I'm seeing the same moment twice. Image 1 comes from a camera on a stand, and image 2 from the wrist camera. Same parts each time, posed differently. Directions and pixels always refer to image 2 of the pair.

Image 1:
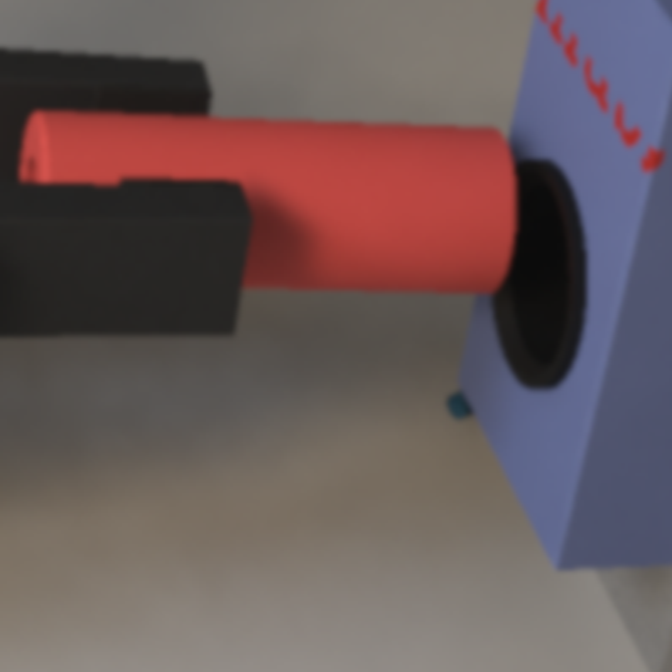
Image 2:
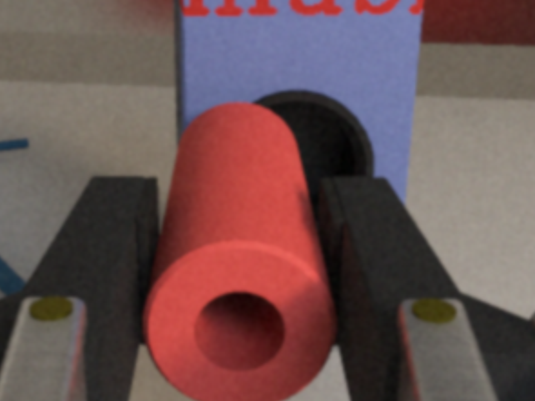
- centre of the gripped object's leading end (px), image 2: (237, 162)

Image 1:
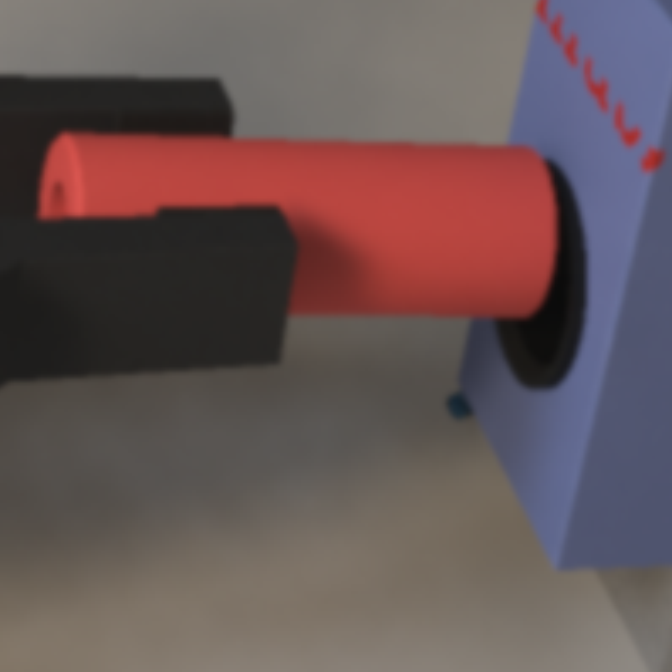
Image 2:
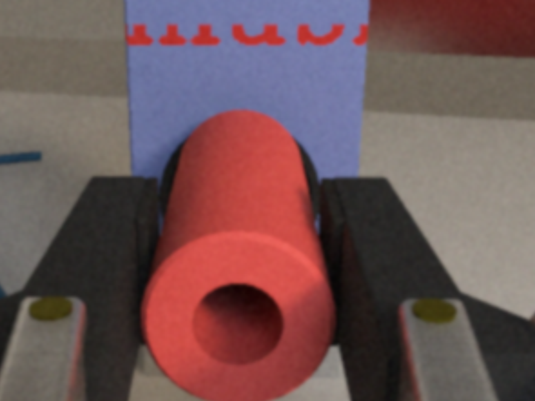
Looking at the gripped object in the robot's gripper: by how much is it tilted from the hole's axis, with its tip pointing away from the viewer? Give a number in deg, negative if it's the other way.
2
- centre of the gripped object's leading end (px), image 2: (240, 169)

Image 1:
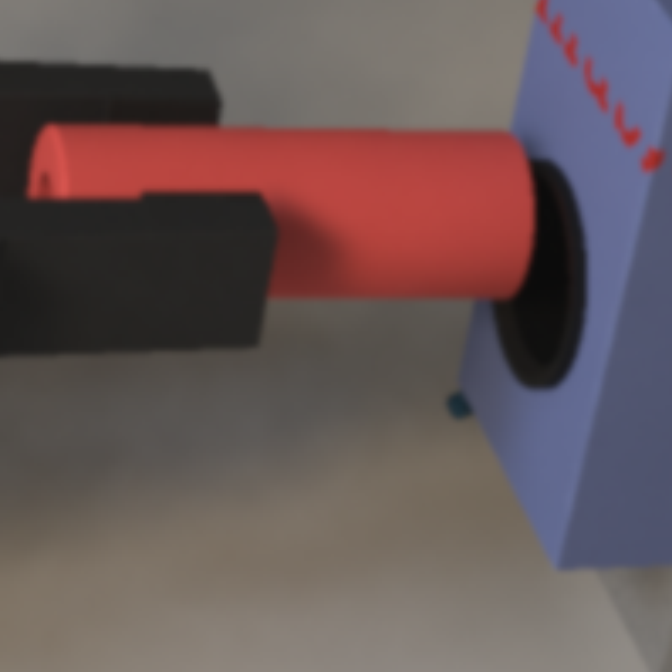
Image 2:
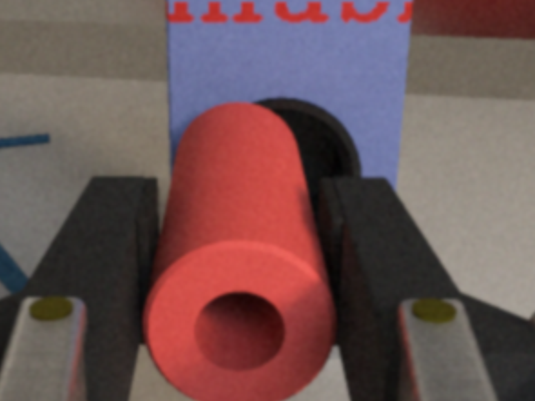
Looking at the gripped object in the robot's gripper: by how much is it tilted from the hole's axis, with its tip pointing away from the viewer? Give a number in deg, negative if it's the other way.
1
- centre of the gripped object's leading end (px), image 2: (237, 162)
